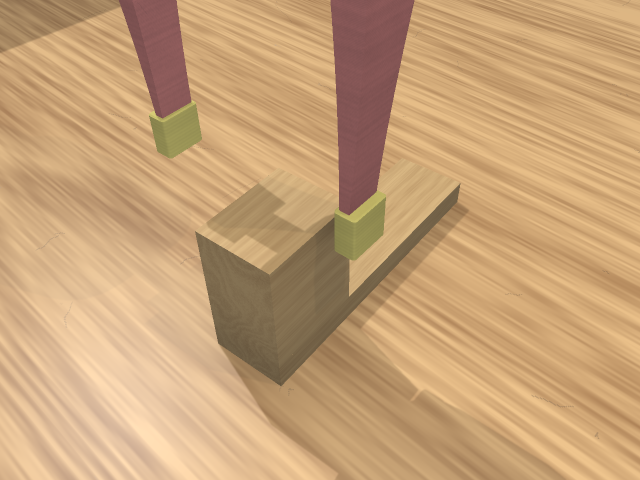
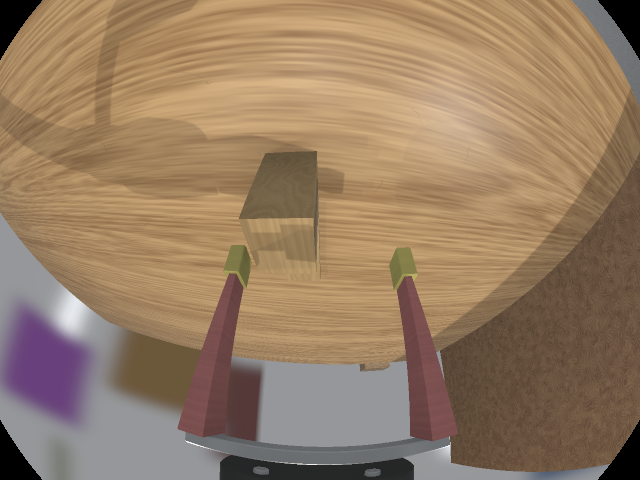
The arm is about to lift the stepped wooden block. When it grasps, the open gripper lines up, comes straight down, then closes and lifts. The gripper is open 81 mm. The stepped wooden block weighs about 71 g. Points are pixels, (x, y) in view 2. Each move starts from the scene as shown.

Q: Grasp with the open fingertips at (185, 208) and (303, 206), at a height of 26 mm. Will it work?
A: No

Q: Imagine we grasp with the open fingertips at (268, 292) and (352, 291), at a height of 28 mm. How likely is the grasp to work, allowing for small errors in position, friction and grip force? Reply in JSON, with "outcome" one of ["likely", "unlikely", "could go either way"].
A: {"outcome": "unlikely"}

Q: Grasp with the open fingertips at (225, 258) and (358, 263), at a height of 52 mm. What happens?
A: It's held firmly, and lifts cleanly.

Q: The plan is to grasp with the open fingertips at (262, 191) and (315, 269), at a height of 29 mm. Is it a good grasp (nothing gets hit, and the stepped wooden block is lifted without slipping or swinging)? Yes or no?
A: No

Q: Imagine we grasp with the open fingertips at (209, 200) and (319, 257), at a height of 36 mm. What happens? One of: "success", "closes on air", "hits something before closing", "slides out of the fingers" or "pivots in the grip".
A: slides out of the fingers

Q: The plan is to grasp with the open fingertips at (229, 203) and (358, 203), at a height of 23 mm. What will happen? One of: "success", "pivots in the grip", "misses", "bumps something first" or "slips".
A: success

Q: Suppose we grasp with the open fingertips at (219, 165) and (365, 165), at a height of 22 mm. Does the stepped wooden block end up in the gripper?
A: Yes

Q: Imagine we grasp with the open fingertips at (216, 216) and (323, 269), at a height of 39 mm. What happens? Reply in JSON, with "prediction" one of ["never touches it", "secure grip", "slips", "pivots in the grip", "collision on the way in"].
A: {"prediction": "slips"}

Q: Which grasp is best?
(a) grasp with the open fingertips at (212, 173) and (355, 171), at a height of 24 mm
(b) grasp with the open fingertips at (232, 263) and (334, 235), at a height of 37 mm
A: (a)

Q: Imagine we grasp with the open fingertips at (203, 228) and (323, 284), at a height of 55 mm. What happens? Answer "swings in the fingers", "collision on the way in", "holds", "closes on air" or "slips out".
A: slips out
